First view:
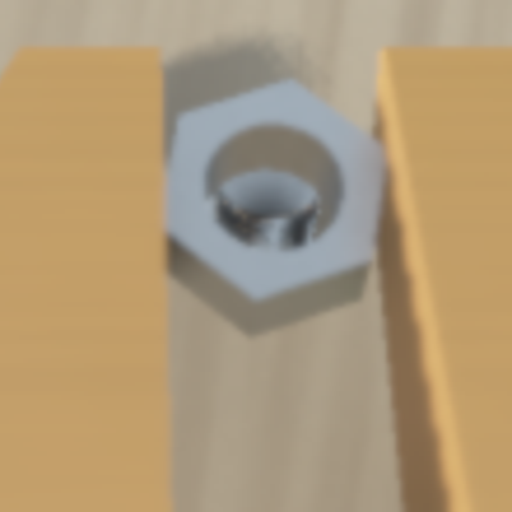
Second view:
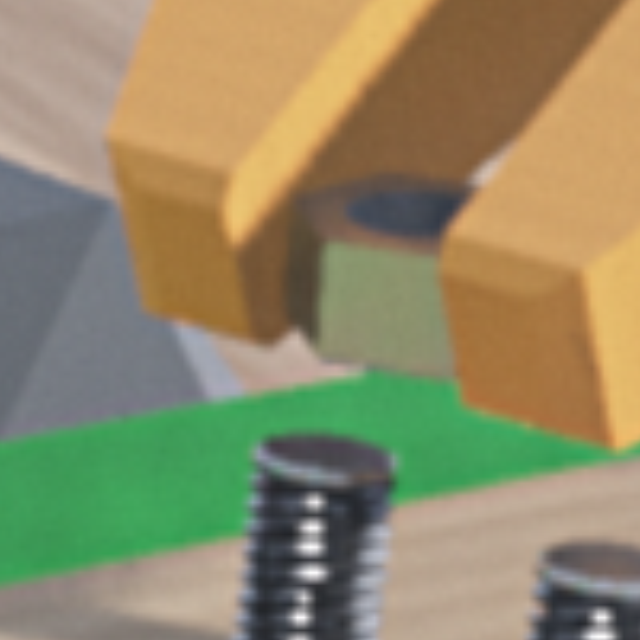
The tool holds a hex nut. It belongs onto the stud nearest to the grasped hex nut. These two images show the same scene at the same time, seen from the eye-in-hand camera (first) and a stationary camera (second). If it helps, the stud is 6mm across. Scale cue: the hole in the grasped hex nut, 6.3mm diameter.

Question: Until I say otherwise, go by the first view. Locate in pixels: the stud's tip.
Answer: (267, 163)
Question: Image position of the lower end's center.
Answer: (267, 231)
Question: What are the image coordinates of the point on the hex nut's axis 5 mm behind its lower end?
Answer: (274, 187)
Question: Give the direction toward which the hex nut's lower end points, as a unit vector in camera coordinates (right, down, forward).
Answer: [0.00, 0.46, 0.89]
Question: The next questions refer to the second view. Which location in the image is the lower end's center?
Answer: (415, 338)
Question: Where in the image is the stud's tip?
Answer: (326, 452)
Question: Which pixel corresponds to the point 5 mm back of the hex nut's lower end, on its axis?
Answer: (424, 218)
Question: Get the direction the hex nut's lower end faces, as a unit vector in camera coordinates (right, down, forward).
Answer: [-0.04, 0.89, 0.46]
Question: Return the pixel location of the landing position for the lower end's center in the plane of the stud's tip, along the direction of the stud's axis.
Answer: (404, 432)
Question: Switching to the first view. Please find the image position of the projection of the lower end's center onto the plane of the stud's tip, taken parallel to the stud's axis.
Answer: (262, 258)
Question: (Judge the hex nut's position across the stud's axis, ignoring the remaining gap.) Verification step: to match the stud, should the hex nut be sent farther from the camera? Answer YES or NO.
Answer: YES
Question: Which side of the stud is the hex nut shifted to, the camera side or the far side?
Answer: The camera side, 5 mm.
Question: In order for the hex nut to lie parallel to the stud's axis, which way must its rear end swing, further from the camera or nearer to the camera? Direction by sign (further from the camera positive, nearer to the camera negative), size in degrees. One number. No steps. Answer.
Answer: -3.7
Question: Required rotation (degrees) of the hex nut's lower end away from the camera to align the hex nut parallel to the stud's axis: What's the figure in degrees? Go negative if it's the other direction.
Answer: +3.7
